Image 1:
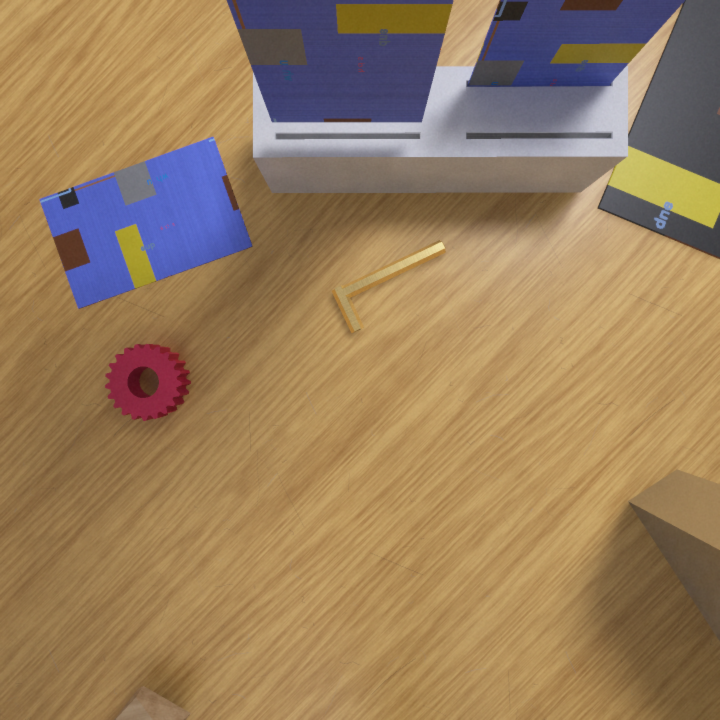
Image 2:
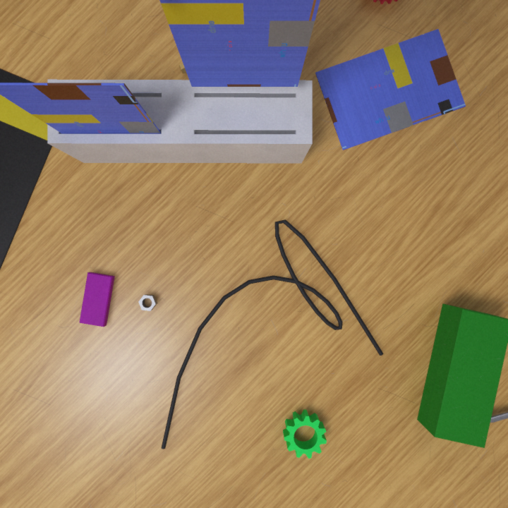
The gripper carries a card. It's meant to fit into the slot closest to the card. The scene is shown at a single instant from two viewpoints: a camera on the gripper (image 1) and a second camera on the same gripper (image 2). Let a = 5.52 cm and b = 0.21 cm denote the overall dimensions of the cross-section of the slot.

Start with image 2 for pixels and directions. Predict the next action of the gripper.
It's lined up and straight, so guide it straight in.
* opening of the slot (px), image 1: [347, 135]
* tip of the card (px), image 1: [346, 121]
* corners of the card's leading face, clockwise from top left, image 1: [275, 120], [418, 120], [418, 122], [275, 122]
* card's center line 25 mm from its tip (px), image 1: [344, 81]
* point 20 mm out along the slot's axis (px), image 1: [345, 108]
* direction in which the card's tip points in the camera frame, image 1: [0.00, 0.00, 1.00]
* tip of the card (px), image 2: [244, 85]
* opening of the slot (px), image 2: [245, 94]
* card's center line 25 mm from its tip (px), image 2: [243, 57]
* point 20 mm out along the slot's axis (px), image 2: [244, 75]
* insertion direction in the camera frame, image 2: [-0.01, 0.00, 1.00]
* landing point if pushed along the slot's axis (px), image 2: [245, 95]
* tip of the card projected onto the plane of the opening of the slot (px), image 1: [347, 135]
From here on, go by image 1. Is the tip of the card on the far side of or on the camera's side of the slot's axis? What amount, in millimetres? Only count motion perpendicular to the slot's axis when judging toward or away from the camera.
0.4 mm to the far side
